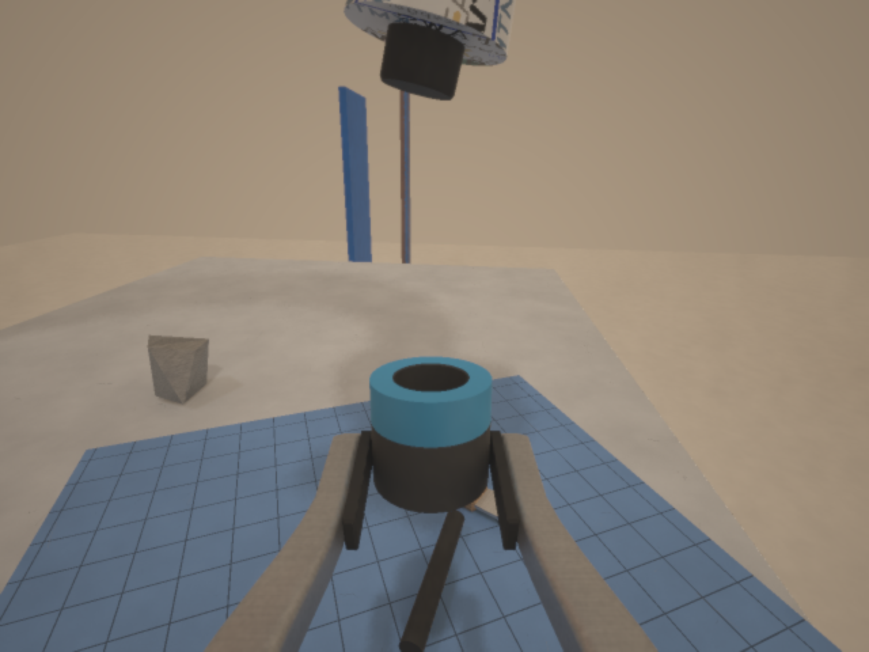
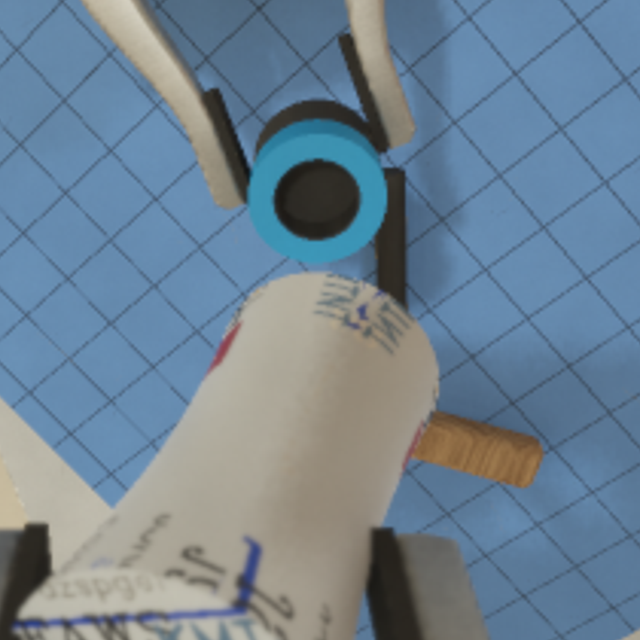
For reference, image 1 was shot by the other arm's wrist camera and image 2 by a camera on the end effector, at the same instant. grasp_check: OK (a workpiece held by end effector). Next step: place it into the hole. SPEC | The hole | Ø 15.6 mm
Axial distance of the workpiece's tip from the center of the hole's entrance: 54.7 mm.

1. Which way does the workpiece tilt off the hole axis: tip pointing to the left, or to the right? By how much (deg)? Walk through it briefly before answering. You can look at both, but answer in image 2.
Tip at (340, 343)
50 mm back along its center line: (222, 589)
If it were straight, that would be at (357, 612)
The difference has a component of 134.6 px to the left
At about 10.82 px/mm, that's 134.6 / 10.82 = 12.4 mm
Its tail end leans asin(12.4 / 50) = 14° that way, so its tip points to the right
Final answer: 14° right
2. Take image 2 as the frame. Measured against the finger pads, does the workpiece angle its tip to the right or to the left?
right
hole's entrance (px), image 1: (430, 376)
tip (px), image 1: (416, 90)
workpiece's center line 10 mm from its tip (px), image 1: (429, 26)
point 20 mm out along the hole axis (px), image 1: (430, 282)
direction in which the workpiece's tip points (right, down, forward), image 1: [-0.23, 0.91, 0.35]
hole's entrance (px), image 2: (316, 200)
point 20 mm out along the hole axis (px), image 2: (317, 243)
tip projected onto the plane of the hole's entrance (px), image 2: (331, 200)
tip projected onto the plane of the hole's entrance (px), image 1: (418, 374)
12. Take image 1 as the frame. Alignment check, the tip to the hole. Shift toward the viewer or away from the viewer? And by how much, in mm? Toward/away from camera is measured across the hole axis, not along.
1.0 mm toward
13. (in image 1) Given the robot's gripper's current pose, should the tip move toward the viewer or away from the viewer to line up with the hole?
toward
